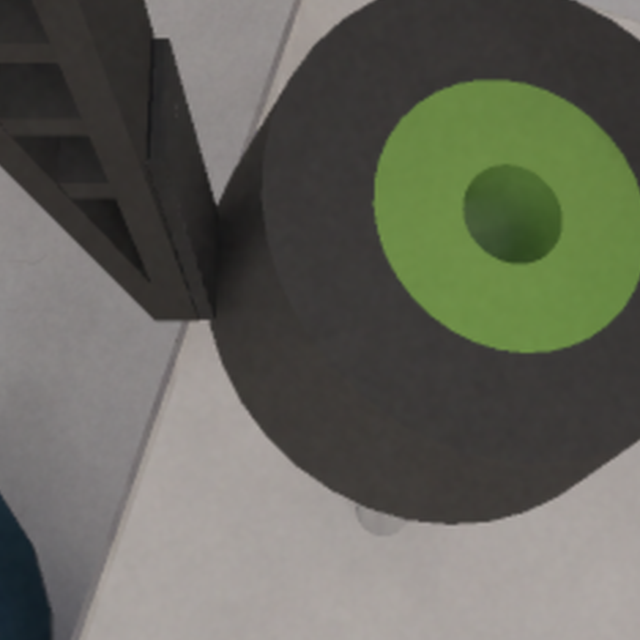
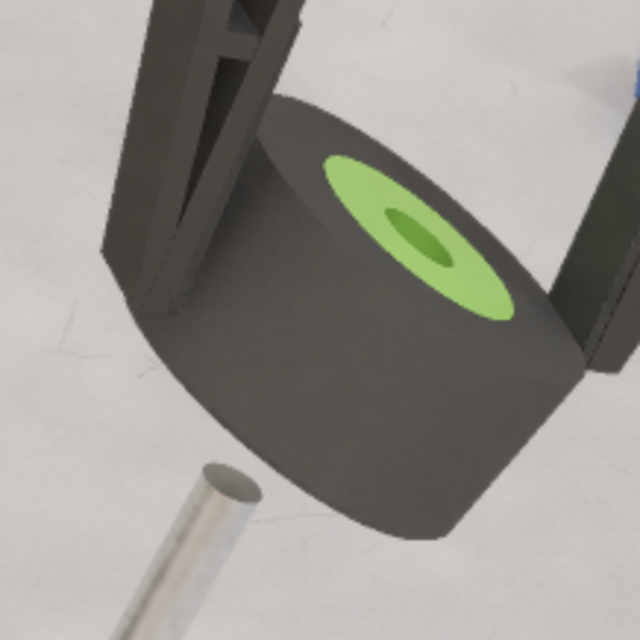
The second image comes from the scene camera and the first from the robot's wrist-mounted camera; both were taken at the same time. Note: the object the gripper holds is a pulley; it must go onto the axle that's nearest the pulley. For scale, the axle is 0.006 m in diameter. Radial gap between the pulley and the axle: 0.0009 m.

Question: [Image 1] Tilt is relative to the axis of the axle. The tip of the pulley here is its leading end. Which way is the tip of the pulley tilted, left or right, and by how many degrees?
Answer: Left, 13 degrees
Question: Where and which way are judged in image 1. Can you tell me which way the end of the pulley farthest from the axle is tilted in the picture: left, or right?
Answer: Right
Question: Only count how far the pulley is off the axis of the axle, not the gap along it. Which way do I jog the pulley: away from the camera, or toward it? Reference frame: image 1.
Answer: away
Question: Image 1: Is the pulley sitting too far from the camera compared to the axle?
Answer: No
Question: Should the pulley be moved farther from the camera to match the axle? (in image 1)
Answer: Yes
